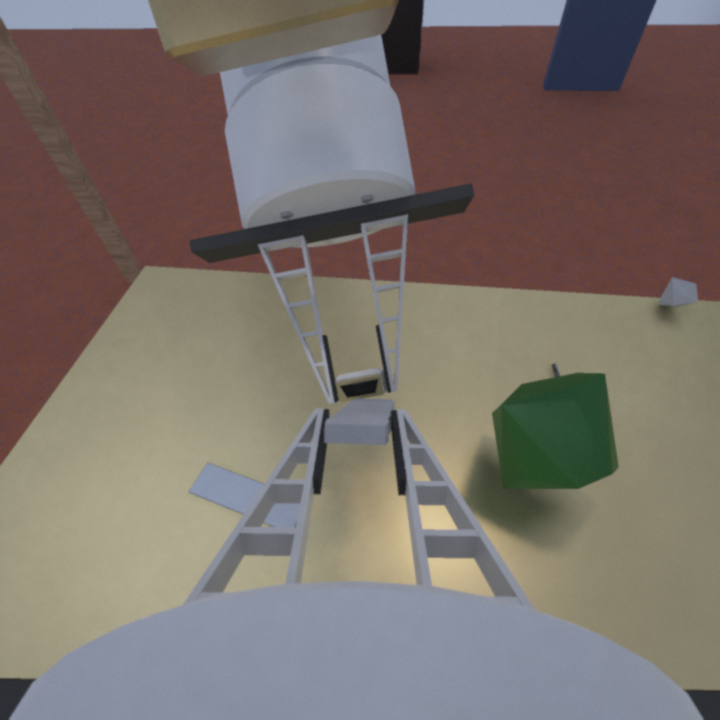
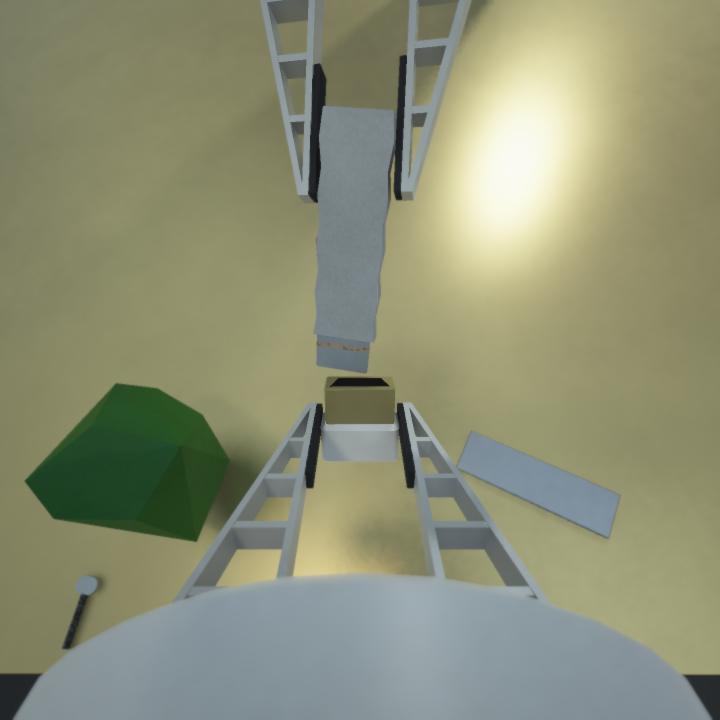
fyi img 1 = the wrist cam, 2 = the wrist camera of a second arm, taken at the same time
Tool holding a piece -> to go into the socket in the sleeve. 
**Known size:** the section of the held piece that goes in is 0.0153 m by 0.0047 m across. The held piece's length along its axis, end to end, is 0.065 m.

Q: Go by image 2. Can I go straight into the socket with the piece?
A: Not yet. Tilt the piece's rear end 5° to the left and 3° away from the viewer, pivoting on its tip. Roll it 11° anticlockwise, as seen from its rear end. Shift the piece 5 mm to the right and 7 mm toward the viewer. Then slide it straight in.
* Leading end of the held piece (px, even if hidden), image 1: (374, 404)
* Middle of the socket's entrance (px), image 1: (360, 388)
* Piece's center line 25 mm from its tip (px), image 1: (369, 412)
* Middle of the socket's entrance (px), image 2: (359, 382)
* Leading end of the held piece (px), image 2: (343, 366)
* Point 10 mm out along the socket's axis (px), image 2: (359, 348)
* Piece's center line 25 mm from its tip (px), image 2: (348, 283)
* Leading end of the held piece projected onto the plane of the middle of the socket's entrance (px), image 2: (343, 371)
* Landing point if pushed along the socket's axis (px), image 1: (374, 403)
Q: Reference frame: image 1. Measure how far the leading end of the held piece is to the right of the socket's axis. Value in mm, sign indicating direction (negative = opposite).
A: 6
